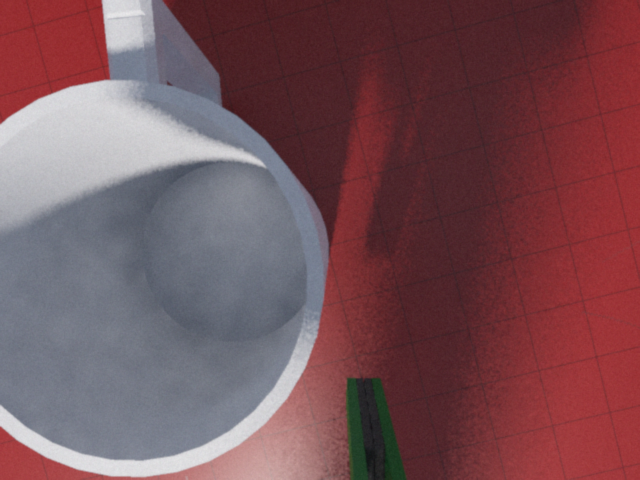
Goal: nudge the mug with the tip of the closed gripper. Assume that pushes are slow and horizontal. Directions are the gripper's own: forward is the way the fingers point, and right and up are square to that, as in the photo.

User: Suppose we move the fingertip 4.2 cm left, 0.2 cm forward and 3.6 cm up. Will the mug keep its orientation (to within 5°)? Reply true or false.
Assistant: true
